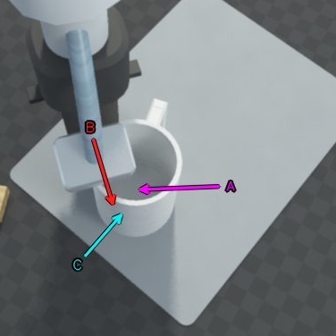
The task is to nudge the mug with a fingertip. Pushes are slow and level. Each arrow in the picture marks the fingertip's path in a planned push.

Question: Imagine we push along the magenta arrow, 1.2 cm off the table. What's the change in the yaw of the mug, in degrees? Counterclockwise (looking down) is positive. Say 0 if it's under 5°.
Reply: 0
